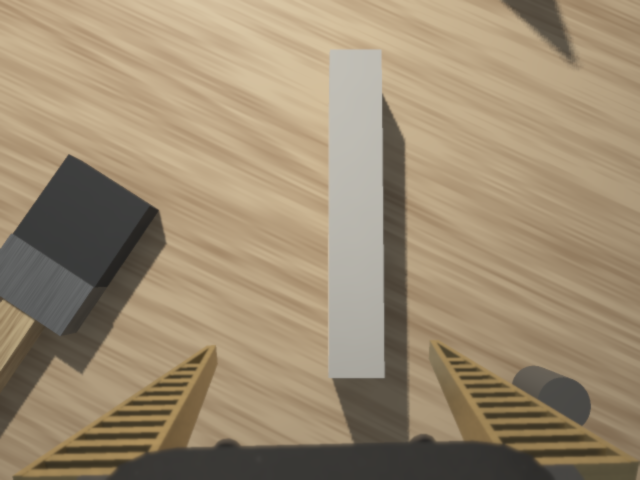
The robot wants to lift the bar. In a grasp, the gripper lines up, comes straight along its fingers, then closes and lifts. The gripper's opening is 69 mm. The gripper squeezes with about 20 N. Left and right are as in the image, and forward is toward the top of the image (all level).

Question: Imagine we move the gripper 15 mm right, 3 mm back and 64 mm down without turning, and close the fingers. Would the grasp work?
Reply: Yes

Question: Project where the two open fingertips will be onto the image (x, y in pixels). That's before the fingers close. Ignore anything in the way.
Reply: (282, 336) and (427, 333)

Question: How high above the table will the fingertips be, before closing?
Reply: 3 mm
